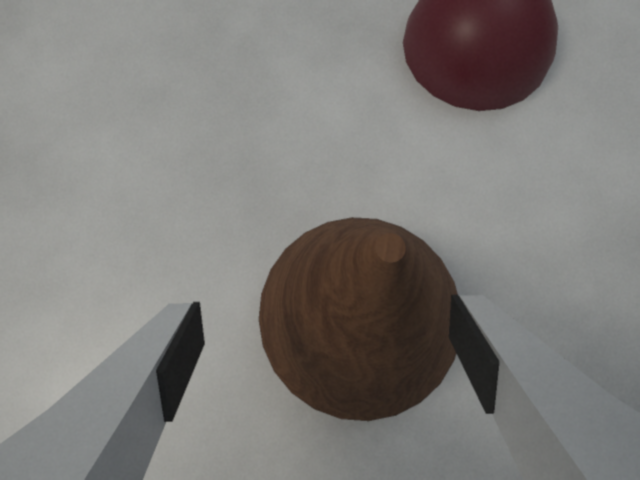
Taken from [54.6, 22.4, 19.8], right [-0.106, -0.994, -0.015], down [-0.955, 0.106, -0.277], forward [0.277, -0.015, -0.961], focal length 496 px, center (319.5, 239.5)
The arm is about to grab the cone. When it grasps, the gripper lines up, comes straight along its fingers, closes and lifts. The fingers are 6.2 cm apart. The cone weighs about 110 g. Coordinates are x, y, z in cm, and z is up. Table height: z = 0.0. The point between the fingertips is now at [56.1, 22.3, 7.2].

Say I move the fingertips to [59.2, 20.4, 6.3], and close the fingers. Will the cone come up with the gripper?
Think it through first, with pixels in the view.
Open fingertips: [273, 211] and [488, 205]
Their height above the table: 6.3 cm
Way in: clear.
The fingers overlap it by 4.4 cm from their tips.
They meet a corner or a slope.
That's too steep for friction to hold.
Answer: No.

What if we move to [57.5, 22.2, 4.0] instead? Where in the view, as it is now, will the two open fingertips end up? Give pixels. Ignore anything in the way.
[228, 290] and [421, 285]

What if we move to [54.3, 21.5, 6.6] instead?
[243, 393] and [487, 386]

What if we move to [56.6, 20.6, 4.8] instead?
[276, 308] and [481, 303]

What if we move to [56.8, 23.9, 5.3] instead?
[164, 313] and [376, 307]

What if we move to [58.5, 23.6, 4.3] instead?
[182, 262] and [374, 257]

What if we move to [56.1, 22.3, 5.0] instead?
[221, 331] and [431, 325]
